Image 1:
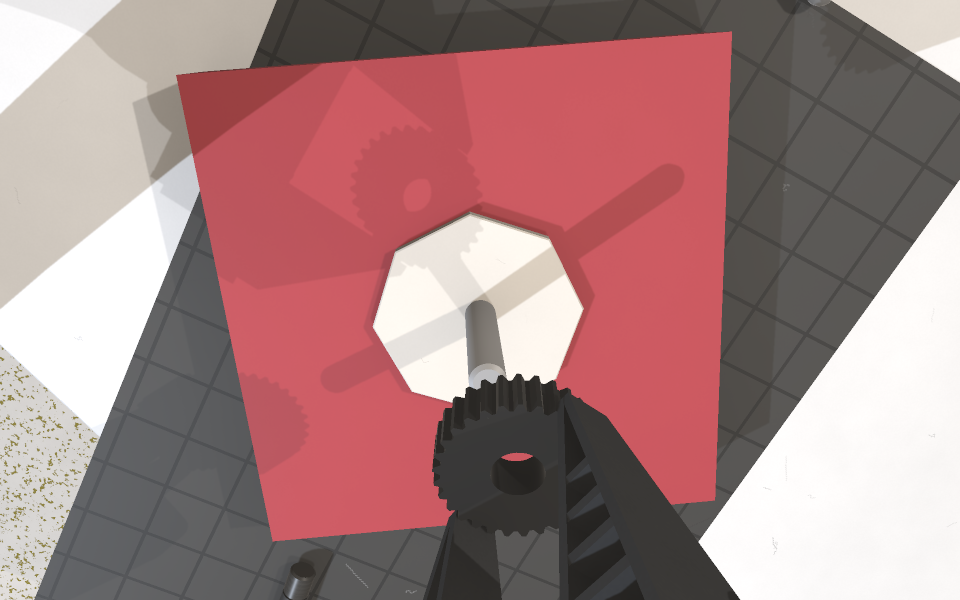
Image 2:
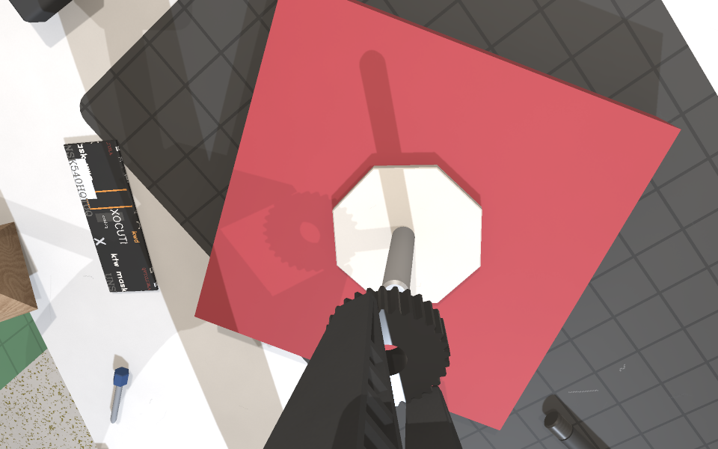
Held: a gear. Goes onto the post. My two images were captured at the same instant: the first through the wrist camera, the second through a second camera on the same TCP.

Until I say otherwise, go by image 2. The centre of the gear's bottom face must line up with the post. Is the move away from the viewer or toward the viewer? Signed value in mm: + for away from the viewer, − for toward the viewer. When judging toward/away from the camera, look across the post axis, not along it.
5.7

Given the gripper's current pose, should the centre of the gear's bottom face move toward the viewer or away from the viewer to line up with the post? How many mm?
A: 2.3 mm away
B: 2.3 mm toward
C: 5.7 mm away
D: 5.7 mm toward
C

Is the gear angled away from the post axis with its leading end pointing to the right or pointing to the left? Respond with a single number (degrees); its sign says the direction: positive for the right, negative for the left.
-8

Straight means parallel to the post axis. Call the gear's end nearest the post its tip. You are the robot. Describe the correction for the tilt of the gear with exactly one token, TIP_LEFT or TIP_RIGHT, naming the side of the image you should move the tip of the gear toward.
TIP_RIGHT

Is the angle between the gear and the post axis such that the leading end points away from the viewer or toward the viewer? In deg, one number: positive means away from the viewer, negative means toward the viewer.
-5

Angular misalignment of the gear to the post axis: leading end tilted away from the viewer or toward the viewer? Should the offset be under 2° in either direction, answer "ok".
toward
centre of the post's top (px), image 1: [488, 382]
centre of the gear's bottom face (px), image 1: [516, 440]
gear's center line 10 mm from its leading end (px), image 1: [517, 468]
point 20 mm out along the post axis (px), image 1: [491, 415]
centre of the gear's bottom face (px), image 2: [385, 335]
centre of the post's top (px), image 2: [394, 294]
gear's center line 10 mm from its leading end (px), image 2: [386, 355]
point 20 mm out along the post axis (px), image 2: [390, 320]
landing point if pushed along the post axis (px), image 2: [394, 281]
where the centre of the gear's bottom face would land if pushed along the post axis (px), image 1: [505, 374]

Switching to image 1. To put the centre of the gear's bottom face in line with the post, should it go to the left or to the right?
left
